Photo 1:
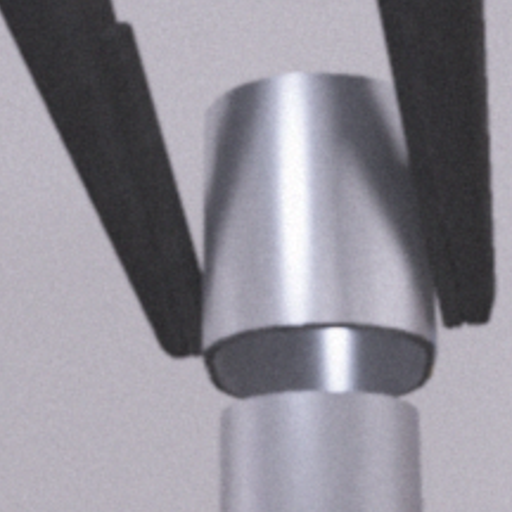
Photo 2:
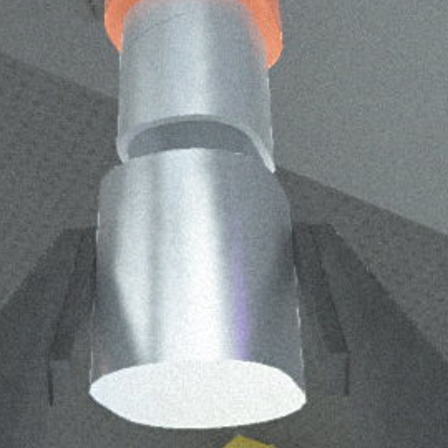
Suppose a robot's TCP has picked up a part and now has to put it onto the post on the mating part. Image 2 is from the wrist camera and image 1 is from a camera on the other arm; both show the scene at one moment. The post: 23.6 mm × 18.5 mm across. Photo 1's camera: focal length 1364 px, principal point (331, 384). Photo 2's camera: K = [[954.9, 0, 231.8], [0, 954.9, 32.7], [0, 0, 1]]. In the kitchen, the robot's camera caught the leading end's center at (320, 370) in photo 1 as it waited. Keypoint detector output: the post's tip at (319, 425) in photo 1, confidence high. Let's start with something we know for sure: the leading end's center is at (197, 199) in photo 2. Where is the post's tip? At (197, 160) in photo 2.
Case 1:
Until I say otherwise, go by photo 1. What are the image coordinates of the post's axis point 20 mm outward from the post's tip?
(317, 230)

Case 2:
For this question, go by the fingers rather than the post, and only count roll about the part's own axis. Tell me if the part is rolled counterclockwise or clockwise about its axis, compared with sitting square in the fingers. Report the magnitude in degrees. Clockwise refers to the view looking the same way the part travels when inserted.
18° counterclockwise

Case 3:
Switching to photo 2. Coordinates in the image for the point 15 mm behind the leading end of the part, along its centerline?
(199, 314)

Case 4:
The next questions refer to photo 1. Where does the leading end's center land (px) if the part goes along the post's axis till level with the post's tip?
(321, 425)

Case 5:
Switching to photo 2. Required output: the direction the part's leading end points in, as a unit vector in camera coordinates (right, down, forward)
[-0.04, -0.81, 0.59]

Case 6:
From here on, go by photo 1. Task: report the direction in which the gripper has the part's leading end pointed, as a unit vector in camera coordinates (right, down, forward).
[0.02, 0.96, -0.28]

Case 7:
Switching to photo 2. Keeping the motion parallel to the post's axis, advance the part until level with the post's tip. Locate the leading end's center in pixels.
(196, 161)

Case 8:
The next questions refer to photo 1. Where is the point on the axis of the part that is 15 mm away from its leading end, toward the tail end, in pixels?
(317, 225)

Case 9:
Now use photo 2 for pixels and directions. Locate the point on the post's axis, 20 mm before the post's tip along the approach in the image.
(199, 311)
